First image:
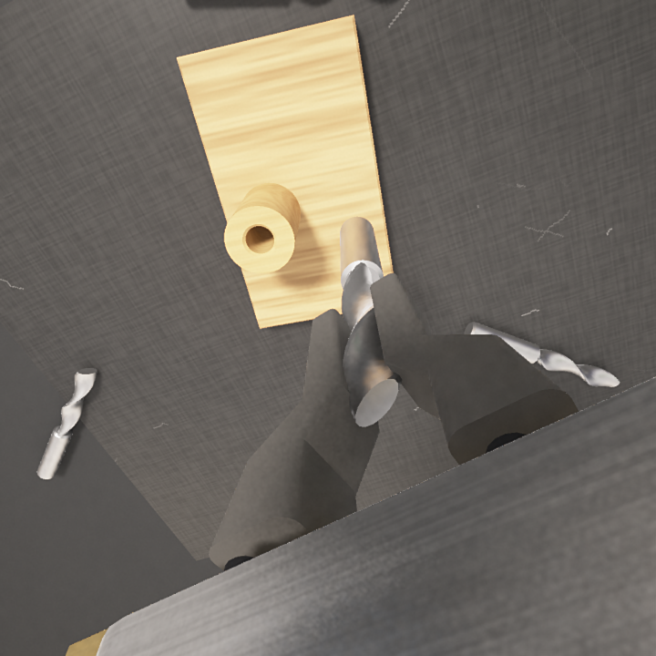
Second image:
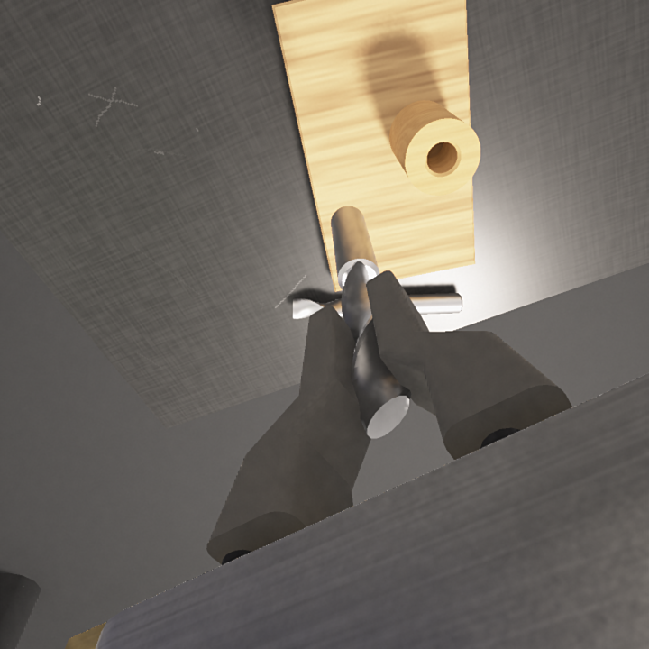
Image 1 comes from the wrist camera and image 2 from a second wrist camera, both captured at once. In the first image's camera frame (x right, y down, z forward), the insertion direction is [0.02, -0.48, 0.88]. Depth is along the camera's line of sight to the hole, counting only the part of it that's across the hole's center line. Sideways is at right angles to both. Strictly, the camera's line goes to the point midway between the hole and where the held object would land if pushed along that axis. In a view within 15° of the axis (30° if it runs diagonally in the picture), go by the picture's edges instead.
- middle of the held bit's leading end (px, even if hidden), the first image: [356, 232]
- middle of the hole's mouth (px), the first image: [259, 240]
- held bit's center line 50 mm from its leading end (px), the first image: [364, 299]
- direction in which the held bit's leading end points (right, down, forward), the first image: [0.02, -0.48, 0.88]
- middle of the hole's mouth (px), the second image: [442, 158]
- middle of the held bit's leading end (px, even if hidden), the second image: [347, 221]
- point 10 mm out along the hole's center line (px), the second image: [449, 166]
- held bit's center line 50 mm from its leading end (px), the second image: [363, 300]
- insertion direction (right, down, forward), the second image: [-0.04, -0.55, 0.84]
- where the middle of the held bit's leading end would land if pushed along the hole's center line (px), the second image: [341, 193]
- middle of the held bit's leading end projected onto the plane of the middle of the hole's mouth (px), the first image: [354, 209]
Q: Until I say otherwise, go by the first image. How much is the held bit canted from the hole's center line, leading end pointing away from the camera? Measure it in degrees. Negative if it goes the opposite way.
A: 0
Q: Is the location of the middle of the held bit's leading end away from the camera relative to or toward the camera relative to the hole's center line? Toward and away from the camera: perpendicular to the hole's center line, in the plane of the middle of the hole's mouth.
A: toward
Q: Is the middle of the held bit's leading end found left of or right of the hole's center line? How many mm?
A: right, 32.5 mm
